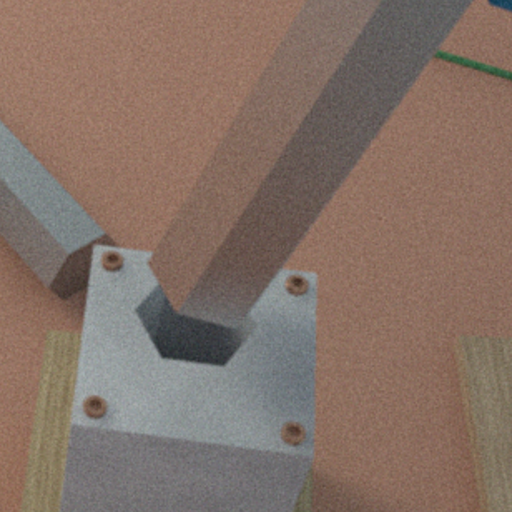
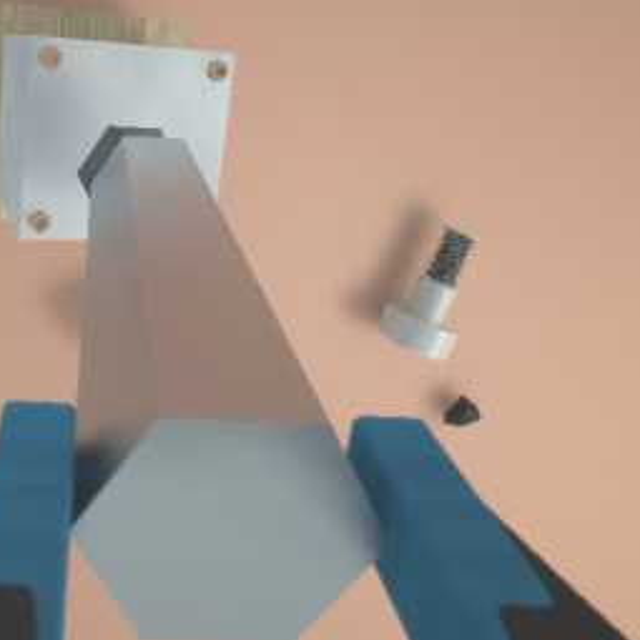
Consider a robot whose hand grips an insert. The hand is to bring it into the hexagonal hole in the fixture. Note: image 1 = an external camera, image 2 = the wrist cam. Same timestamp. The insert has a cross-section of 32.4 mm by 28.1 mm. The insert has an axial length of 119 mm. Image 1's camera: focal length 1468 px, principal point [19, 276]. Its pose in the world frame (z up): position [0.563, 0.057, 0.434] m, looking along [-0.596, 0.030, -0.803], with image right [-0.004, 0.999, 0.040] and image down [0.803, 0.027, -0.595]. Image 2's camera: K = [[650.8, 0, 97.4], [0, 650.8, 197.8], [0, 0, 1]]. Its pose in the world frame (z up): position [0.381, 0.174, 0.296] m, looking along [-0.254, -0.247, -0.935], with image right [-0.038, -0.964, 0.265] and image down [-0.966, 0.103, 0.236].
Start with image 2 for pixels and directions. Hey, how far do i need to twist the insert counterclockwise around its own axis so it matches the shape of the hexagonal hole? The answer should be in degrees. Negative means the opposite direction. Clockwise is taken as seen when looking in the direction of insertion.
-3.1
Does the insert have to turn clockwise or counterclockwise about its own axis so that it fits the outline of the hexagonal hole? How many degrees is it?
clockwise, 3.1°
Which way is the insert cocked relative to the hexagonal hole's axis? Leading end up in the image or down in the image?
up
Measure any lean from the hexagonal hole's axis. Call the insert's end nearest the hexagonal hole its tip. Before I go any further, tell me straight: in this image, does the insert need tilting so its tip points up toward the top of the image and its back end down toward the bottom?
No
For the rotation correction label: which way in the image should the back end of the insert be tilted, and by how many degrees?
Right, 15.8°
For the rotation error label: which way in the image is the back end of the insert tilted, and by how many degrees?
Left, 15.8°
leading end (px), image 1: [205, 279]
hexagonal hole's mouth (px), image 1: [196, 318]
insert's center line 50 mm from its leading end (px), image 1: [292, 147]
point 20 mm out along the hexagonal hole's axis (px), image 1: [206, 273]
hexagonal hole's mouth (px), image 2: [130, 174]
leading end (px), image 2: [149, 187]
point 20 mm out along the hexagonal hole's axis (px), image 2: [153, 189]
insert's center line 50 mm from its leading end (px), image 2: [166, 261]
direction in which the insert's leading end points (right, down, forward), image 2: [0.01, -0.31, 0.95]
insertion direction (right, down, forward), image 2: [-0.26, -0.24, 0.94]
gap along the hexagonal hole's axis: 17 mm
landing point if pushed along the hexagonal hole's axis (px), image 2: [130, 174]
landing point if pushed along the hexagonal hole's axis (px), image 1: [196, 318]
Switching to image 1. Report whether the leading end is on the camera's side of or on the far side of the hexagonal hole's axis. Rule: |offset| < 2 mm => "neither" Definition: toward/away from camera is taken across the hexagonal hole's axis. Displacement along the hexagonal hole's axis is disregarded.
neither
